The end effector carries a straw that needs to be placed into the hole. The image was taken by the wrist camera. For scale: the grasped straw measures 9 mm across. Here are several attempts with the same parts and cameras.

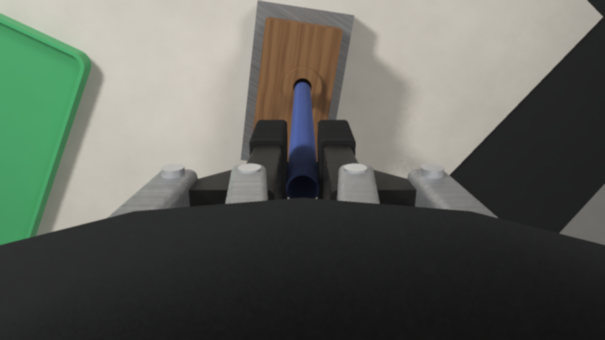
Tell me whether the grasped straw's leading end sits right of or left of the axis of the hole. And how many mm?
0 mm
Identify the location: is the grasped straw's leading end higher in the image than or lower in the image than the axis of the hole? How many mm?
0 mm
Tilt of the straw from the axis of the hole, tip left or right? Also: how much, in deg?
0°
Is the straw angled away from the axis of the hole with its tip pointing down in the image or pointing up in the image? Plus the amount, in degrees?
0°
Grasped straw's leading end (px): (302, 90)
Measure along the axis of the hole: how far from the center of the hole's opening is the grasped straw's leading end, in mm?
Can't tell exactly when looking along the axis: roughly 0 to 17 mm. A look from the side would help.

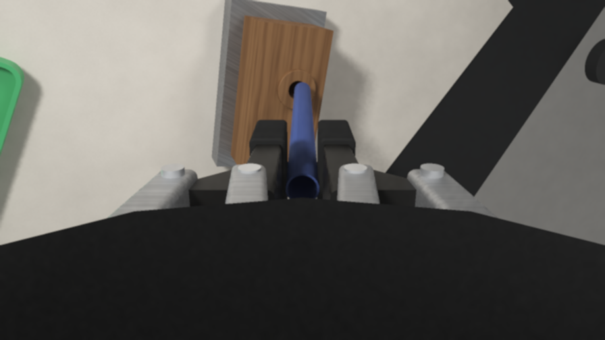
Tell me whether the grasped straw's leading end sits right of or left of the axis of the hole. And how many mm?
Right, 1 mm
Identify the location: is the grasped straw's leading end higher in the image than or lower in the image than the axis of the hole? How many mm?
Higher, 1 mm
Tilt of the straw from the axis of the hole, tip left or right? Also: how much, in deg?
Right, 21°
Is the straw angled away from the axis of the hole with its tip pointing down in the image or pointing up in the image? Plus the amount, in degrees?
Down, 4°
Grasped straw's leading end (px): (302, 90)
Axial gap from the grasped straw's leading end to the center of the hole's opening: 6 mm

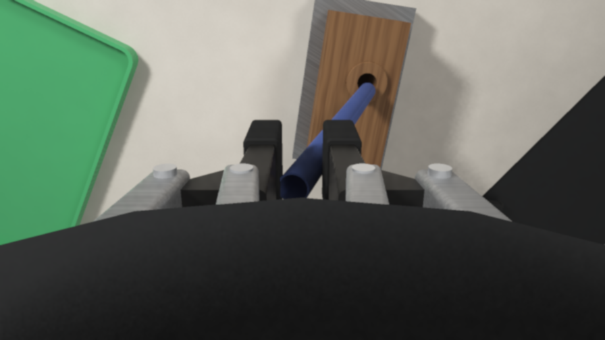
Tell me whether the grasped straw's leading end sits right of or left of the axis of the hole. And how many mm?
0 mm
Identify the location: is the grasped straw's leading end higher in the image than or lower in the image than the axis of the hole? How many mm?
Lower, 4 mm
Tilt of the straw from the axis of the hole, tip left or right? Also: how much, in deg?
Right, 15°
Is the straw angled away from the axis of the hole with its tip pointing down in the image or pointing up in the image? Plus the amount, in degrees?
0°
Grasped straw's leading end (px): (367, 90)
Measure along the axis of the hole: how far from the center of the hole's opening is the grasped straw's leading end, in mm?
Can't tell exactly when looking along the axis: roughly 0 to 11 mm. A look from the side would help.

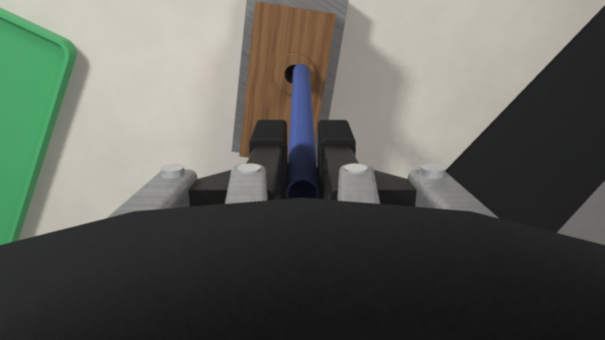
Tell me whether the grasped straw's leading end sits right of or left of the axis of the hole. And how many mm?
Right, 4 mm
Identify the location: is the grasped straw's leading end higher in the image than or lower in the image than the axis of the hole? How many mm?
Higher, 2 mm
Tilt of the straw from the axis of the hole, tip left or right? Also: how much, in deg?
0°
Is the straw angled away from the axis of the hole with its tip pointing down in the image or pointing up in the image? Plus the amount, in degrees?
Up, 5°
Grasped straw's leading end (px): (301, 71)
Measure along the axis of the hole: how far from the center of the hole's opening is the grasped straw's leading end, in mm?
Can't tell exactly when looking along the axis: roughly 0 to 8 mm. A look from the side would help.

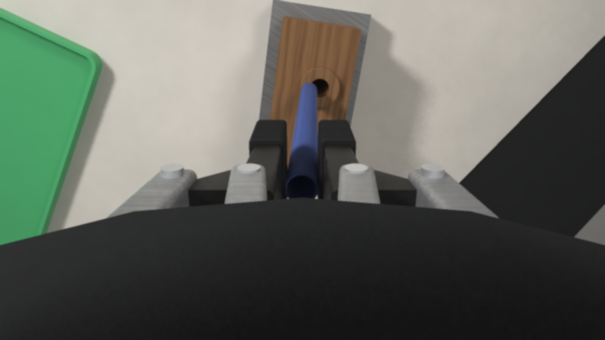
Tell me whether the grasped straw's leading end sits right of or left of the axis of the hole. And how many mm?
Left, 6 mm
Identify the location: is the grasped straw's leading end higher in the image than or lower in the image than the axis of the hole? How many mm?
Lower, 1 mm
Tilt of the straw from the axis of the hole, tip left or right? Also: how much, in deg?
Right, 2°
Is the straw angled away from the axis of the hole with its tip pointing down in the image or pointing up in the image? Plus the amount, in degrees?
0°
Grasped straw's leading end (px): (308, 90)
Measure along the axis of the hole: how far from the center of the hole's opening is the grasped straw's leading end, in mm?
Can't tell exactly when looking along the axis: roughly 0 to 11 mm. A look from the side would help.

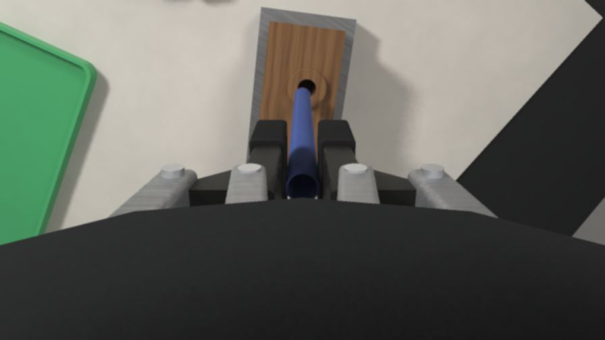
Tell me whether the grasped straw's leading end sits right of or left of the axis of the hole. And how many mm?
Left, 3 mm
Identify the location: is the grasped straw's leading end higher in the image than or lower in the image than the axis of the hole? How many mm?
Lower, 3 mm
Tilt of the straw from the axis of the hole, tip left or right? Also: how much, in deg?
0°
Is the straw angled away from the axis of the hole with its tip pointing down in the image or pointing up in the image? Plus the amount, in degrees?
Up, 3°
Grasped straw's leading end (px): (302, 95)
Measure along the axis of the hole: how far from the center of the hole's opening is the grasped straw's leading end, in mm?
Can't tell exactly when looking along the axis: roughly 0 to 18 mm. A look from the side would help.

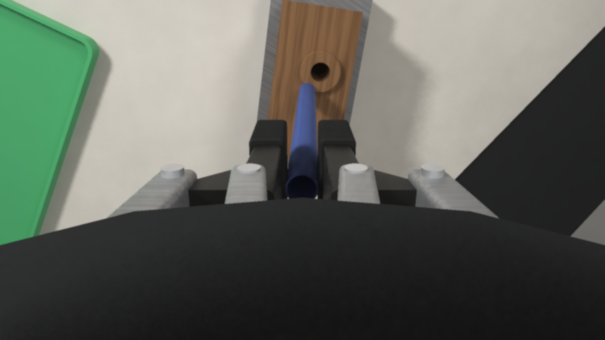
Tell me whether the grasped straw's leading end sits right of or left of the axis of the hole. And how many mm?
Left, 7 mm
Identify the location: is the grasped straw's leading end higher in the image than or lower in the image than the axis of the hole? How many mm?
Lower, 10 mm
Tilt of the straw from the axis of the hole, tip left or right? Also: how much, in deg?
Right, 1°
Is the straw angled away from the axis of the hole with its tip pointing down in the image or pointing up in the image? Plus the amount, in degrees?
0°
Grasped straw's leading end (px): (307, 90)
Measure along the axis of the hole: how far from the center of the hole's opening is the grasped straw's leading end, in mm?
Can't tell exactly when looking along the axis: roughly 0 to 9 mm. A look from the side would help.
